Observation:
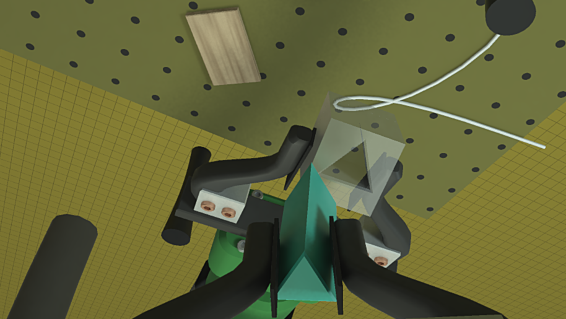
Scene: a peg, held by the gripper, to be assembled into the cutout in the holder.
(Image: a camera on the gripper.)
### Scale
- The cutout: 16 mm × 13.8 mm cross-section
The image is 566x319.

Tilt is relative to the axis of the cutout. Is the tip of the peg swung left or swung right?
It's swung right.
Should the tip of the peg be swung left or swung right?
It should be swung left.
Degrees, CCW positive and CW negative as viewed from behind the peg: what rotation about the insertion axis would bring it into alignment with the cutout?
-20°
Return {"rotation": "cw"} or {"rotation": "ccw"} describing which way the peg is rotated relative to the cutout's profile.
{"rotation": "ccw"}
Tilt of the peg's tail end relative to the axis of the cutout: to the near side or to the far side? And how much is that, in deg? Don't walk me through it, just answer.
1 degree to the near side
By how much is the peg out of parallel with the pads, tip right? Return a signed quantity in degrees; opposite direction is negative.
4
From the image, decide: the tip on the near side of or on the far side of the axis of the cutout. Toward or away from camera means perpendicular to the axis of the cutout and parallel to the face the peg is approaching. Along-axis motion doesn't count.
far side
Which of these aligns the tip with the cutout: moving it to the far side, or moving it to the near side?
near side
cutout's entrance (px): (351, 169)
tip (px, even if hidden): (310, 188)
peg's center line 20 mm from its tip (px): (308, 224)
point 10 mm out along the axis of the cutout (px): (354, 185)
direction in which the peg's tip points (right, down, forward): [0.04, -0.40, 0.91]
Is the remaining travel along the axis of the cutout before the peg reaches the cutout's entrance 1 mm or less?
no
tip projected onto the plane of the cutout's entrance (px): (310, 183)
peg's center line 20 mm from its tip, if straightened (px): (311, 225)
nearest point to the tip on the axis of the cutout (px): (352, 174)
